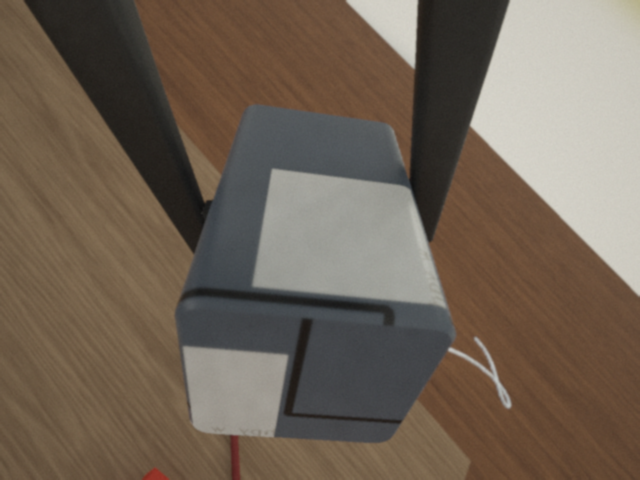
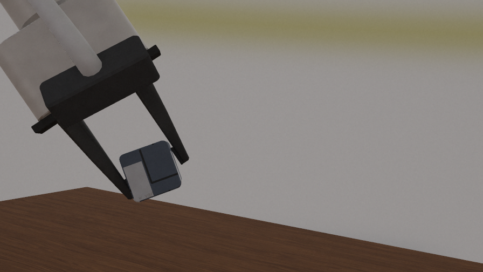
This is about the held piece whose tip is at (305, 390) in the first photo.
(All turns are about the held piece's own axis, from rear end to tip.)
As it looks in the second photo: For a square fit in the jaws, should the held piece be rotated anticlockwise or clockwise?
anticlockwise
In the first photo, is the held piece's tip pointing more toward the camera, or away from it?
toward
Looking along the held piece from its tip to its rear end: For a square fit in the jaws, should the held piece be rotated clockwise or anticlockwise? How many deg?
anticlockwise, 14.5°
